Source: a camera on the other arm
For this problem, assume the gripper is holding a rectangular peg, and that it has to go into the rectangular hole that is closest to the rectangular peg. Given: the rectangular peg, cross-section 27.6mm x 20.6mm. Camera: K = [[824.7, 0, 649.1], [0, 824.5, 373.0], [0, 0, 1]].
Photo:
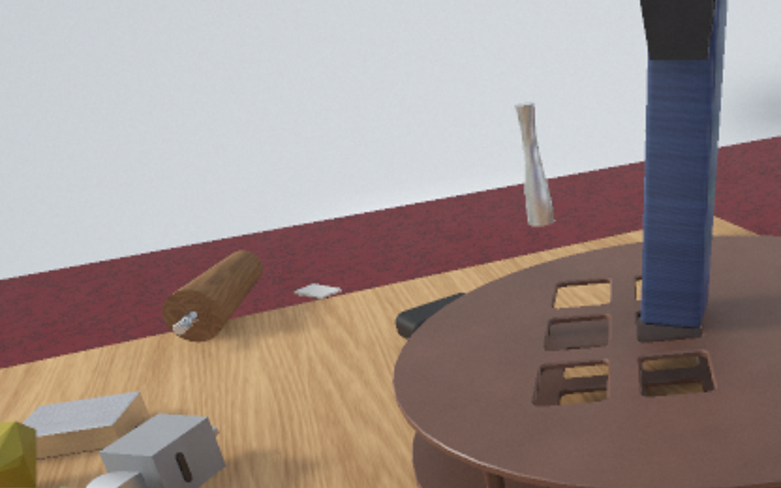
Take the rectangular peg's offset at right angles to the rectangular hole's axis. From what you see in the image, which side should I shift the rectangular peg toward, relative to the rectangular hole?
The left

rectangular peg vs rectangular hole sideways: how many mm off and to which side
2.5 mm, right

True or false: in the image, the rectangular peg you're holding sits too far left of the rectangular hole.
False

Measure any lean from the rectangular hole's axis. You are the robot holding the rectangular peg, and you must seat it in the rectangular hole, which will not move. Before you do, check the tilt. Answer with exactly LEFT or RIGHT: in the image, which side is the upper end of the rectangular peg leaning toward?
RIGHT

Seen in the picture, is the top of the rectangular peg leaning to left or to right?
right

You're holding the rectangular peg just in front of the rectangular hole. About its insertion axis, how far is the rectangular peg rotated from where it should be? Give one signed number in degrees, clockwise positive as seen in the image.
+12°

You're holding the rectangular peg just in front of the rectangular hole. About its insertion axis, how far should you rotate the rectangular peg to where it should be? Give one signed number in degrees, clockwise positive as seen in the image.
-12°

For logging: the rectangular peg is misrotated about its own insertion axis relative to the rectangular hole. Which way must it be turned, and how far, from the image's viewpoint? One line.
counterclockwise 12 degrees

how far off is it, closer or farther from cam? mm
farther, 5.1 mm

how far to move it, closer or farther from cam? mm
closer, 5.1 mm

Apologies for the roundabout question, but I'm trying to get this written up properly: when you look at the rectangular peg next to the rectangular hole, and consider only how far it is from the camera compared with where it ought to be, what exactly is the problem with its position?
It's too far from the camera
